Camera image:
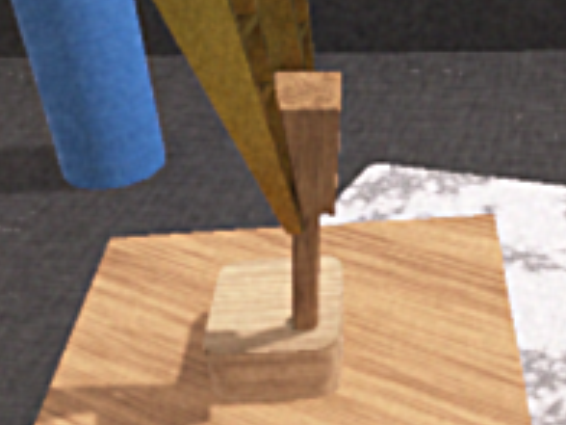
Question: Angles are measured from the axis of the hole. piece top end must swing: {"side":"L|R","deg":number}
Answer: {"side":"L","deg":4.7}
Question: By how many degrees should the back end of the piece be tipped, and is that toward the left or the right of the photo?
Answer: 4.7°, toward the left.
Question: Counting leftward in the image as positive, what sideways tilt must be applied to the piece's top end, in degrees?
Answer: 4.7°
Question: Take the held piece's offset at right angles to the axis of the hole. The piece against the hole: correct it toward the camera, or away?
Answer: away
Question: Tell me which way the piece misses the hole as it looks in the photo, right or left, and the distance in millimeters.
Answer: Right, 2.3 millimeters
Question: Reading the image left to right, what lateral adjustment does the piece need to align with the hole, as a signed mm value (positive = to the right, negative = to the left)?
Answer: -2.3 mm
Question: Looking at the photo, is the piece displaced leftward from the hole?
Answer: No
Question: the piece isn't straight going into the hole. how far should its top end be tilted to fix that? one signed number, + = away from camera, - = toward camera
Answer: +9.2°
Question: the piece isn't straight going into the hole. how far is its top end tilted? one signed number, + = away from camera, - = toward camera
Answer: -9.2°
